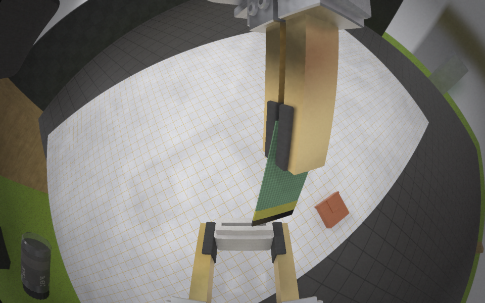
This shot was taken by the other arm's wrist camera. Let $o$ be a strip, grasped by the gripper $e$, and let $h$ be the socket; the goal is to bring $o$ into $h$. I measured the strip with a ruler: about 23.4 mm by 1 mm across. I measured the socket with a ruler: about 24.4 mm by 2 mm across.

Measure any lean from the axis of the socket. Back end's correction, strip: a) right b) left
b
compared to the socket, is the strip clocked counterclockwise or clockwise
counterclockwise
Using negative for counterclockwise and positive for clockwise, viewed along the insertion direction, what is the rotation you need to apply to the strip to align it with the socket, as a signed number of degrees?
+24°
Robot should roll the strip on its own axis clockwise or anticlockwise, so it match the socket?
clockwise
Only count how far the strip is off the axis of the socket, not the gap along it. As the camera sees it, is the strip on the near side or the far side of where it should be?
the near side
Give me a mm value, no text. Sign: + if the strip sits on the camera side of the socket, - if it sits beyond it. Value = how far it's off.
4.0
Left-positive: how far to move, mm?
14.6 mm
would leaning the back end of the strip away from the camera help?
no
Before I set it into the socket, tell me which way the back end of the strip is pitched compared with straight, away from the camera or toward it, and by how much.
Away from the camera by 7°
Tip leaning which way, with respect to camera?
Toward the camera.
